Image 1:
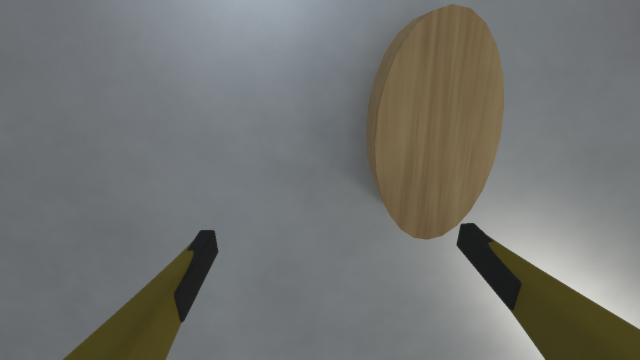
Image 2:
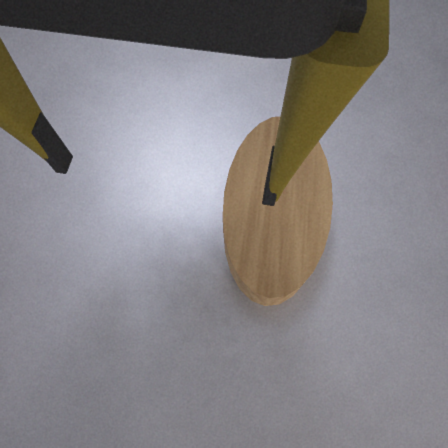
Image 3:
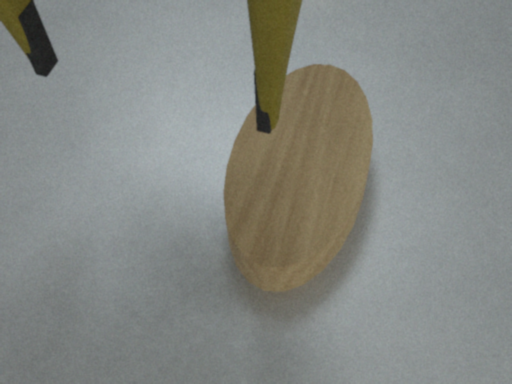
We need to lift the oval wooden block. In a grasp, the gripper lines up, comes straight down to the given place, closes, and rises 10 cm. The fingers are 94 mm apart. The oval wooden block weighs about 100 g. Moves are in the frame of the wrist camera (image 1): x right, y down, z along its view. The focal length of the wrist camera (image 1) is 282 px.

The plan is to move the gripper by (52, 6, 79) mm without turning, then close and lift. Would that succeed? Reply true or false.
false
